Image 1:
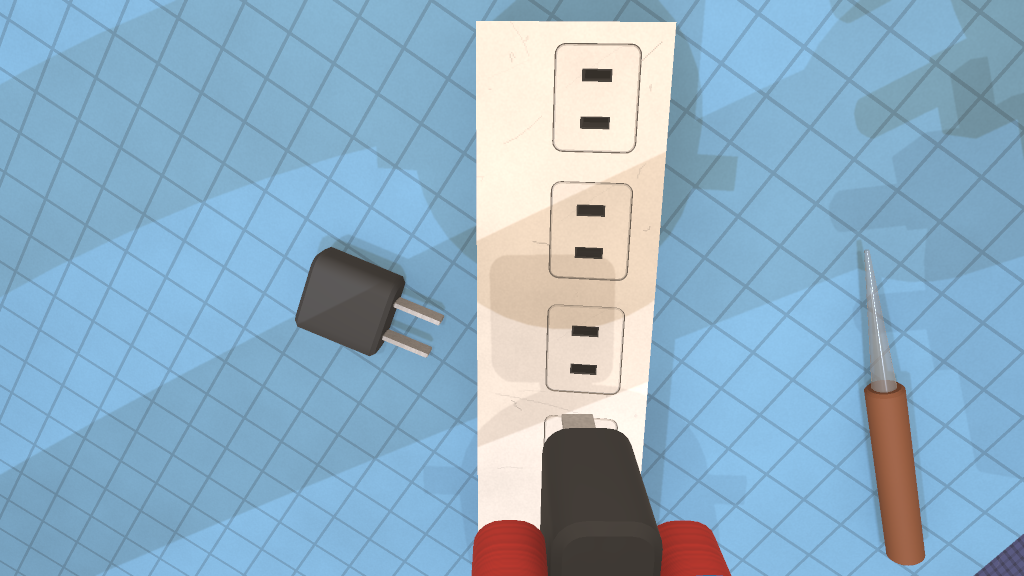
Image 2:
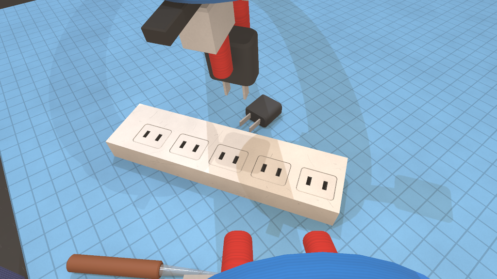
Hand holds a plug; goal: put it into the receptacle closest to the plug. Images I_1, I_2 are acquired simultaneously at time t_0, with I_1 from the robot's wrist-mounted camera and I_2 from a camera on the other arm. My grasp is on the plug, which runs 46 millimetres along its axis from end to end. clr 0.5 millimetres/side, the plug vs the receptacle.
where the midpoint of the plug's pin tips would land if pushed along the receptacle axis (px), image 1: (585,320)
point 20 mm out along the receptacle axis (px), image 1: (582,378)
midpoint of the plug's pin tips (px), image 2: (237,94)
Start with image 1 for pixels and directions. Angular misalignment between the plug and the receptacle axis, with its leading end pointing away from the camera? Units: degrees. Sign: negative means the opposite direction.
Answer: -1
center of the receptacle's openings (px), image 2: (228,157)
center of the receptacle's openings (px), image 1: (584,350)
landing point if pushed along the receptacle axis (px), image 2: (239,160)
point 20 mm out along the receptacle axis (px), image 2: (227,142)
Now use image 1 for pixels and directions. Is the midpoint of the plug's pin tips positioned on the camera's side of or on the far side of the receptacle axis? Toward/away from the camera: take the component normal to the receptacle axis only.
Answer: camera's side
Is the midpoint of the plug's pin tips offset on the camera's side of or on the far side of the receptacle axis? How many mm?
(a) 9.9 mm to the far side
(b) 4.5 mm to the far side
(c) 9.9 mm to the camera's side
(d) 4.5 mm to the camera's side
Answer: c
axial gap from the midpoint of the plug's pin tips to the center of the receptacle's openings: 72.8 mm
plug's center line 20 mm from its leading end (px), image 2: (233,70)
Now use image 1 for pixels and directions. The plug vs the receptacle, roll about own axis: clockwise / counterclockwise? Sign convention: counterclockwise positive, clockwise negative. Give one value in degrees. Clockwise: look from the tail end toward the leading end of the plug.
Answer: 0
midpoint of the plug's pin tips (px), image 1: (575,443)
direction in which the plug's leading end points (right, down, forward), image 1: [-0.01, -0.32, 0.95]
